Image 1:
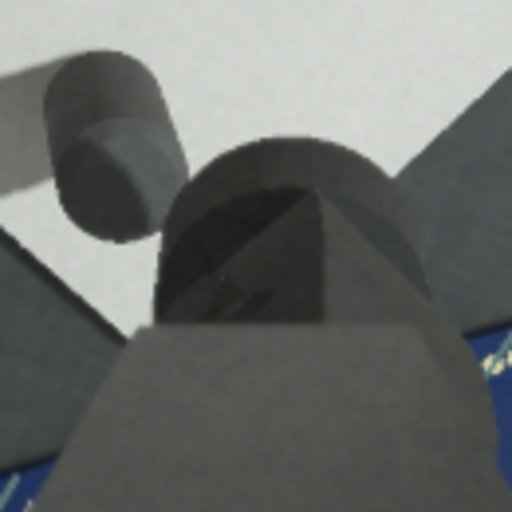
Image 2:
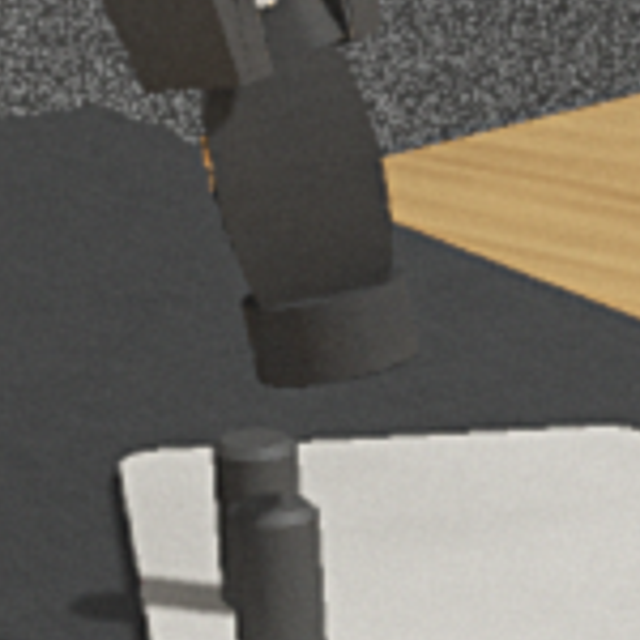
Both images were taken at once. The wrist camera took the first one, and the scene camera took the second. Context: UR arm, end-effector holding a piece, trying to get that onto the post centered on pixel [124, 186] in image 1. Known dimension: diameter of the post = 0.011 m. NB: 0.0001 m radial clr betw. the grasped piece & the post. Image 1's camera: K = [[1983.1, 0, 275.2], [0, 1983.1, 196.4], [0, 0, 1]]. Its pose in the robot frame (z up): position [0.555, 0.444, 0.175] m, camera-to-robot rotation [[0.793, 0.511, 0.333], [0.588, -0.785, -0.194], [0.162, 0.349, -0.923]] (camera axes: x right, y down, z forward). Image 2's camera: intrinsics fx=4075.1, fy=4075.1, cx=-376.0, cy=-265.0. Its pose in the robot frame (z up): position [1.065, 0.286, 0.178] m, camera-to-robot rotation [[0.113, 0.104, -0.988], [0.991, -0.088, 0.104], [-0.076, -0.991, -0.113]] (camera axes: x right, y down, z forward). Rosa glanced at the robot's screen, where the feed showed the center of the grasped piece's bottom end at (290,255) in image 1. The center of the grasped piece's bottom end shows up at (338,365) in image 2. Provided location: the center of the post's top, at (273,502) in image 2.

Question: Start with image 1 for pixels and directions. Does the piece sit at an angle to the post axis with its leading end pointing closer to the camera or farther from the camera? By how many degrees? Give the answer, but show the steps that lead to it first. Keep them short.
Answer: Leading end at (290,255)
10 mm back along its center line: (292,318)
If it were straight, that would be at (315,310)
The difference has a component of 0.1 px closer to the camera
At about 13.11 px/mm, that's 0.1 / 13.11 = 0.0 mm
Its back end leans asin(0.0 / 10) = 0° that way
Answer: 0 degrees

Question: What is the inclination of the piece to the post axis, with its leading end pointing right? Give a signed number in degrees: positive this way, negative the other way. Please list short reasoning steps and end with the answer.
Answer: Leading end at (290,255)
10 mm back along its center line: (292,318)
If it were straight, that would be at (315,310)
The difference has a component of 24.7 px left
At about 14.55 px/mm, that's 24.7 / 14.55 = 1.7 mm
Its back end leans asin(1.7 / 10) = 10° that way, so its leading end points right
Answer: 10

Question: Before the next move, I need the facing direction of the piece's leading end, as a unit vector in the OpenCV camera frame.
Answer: [0.00, -0.40, 0.92]

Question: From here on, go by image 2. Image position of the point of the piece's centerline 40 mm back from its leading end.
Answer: (265,36)

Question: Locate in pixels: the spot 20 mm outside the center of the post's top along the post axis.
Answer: (263,341)

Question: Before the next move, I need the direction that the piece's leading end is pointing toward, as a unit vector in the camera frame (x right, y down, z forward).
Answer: [0.22, 0.97, 0.03]

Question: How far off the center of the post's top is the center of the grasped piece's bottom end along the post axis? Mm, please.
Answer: 18.4 mm

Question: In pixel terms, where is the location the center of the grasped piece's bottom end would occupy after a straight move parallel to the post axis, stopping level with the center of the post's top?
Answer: (347,516)

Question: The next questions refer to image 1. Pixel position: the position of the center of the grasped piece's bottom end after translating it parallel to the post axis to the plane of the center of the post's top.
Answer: (252,171)
